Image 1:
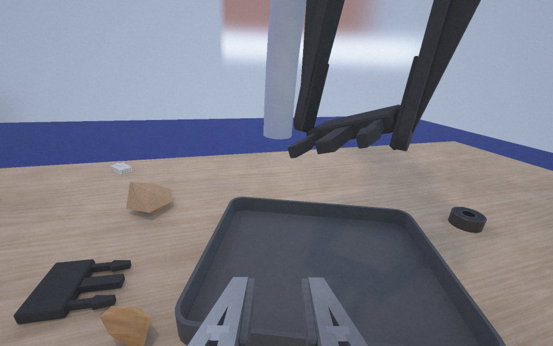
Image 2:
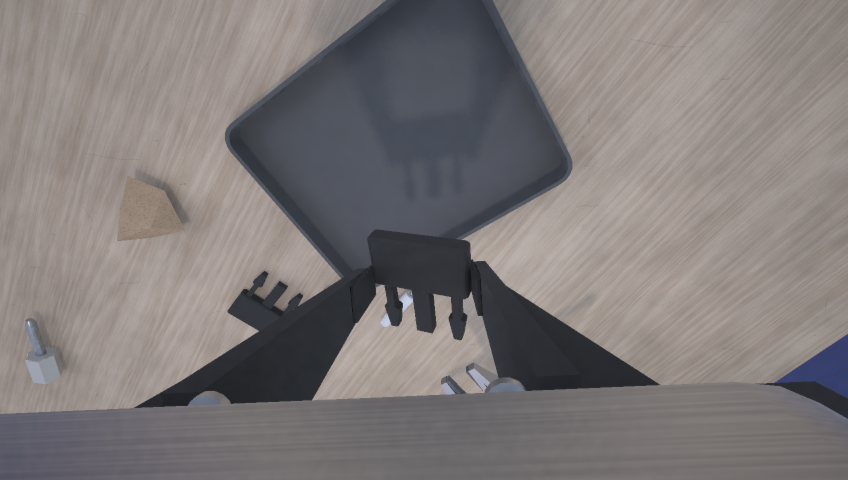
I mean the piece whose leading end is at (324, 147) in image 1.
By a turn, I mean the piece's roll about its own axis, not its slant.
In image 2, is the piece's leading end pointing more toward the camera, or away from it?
away
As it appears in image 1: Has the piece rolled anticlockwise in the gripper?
yes
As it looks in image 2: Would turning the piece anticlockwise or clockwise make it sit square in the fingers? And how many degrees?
20 deg anticlockwise
